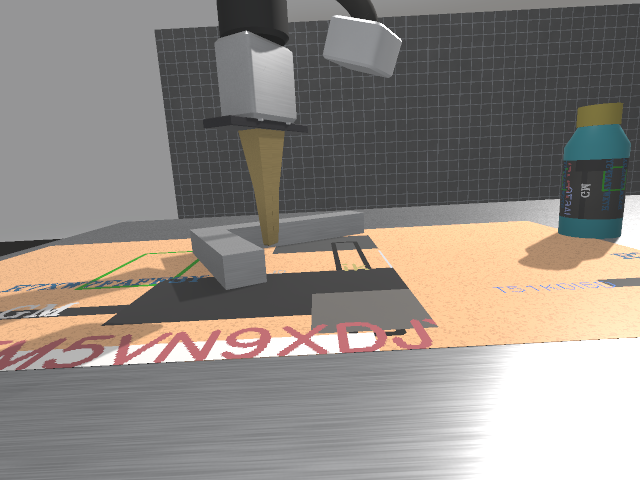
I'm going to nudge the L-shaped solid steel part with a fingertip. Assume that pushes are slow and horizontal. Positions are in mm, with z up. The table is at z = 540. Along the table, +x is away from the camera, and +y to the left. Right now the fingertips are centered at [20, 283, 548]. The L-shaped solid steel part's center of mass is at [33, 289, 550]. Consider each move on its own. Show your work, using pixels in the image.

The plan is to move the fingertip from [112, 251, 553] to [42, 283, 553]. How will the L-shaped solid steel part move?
Center of mass: [266, 238]
Path: [313, 219] to [273, 233]
Looking along the push, its line passes 2 mm left of the center of mass.
The fingertip meets that side 52° from head-on, so it slides along it, and the force ends up left of the center of mass.
That turns it clockwise.
Answer: It slides, and turns clockwise by about 10° (seen from above).

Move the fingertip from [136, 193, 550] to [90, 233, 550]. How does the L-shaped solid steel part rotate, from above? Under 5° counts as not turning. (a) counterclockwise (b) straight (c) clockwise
Center of mass: [266, 238]
Path: [367, 215] to [331, 223]
Looking along the push, its line passes 4 mm left of the center of mass.
That leaves almost no lever to turn it.
Answer: b
